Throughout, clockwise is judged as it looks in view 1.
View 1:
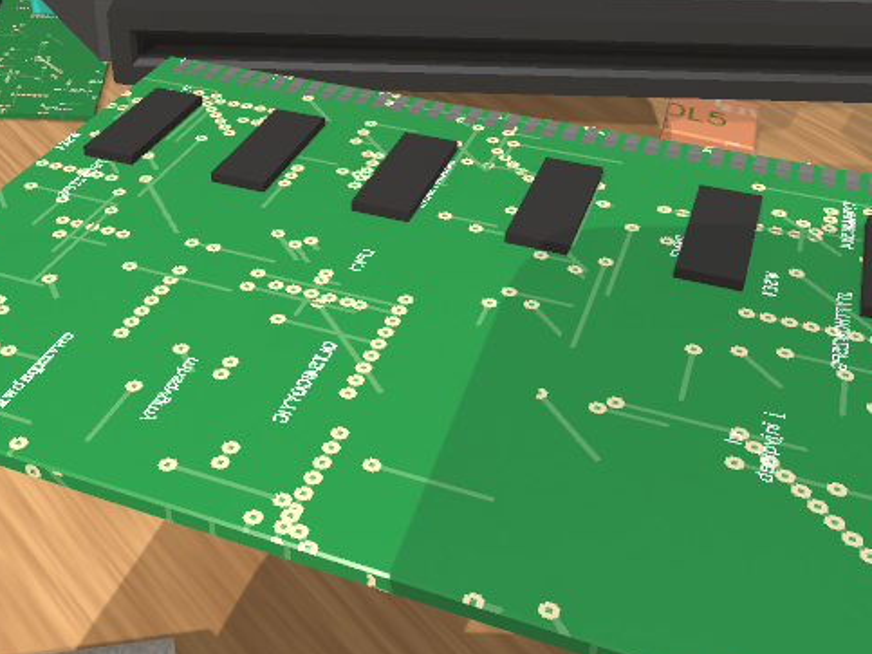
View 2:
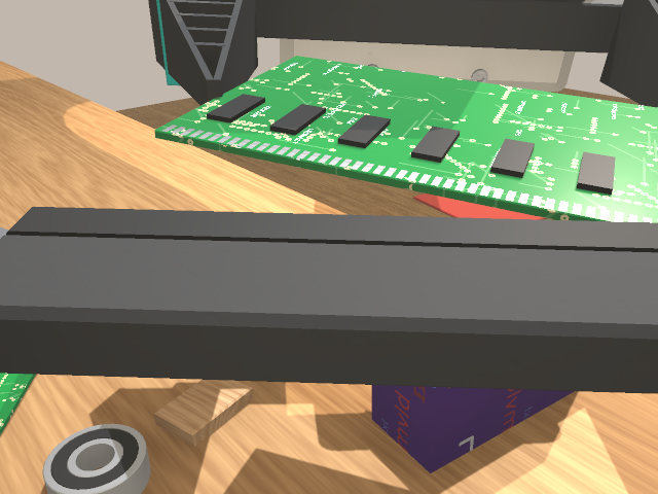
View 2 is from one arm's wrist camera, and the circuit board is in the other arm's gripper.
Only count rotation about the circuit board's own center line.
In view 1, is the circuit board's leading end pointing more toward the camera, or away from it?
Away
